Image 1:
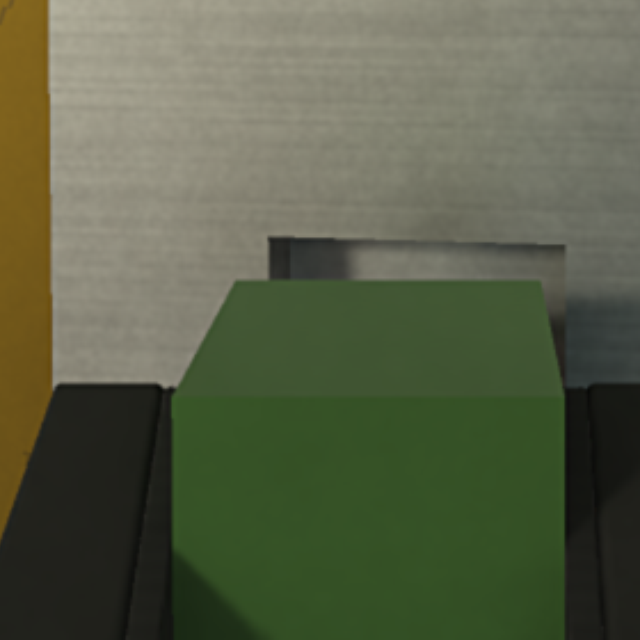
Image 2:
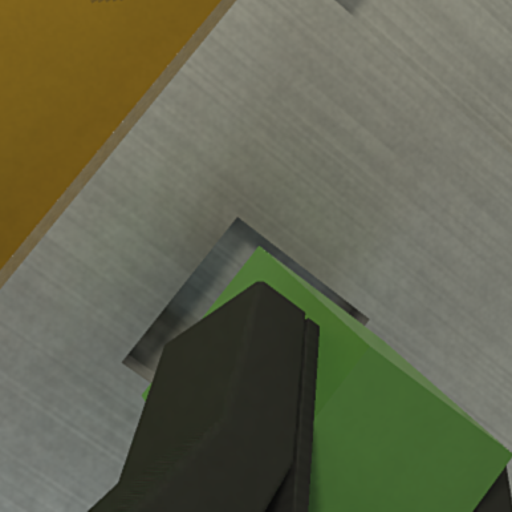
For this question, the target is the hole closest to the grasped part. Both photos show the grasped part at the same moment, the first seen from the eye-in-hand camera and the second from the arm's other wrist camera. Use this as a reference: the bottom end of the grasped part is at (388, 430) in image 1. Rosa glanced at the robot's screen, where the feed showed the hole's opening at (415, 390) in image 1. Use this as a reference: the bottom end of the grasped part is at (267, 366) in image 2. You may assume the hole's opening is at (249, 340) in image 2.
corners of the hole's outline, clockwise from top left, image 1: (267, 236), (566, 244), (565, 546), (269, 531)
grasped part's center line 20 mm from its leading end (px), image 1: (376, 523)
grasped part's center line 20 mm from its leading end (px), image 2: (331, 441)
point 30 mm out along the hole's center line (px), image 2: (306, 424)
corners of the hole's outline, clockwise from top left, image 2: (237, 216), (369, 319), (261, 460), (121, 362)
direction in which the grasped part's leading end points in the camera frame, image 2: [-0.42, -0.19, 0.89]
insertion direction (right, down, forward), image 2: [-0.31, -0.10, 0.95]
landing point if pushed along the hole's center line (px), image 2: (249, 340)
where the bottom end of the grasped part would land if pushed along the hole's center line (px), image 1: (415, 390)
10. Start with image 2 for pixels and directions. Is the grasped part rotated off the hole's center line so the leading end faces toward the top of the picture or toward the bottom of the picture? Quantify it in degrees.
up, 5°
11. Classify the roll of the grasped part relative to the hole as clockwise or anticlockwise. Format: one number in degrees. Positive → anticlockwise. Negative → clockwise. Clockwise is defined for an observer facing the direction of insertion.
0
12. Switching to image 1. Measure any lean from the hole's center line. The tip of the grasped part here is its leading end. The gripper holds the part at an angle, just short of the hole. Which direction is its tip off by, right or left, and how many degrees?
Left, 9 degrees
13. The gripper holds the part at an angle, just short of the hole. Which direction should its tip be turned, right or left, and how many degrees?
Right, 9 degrees
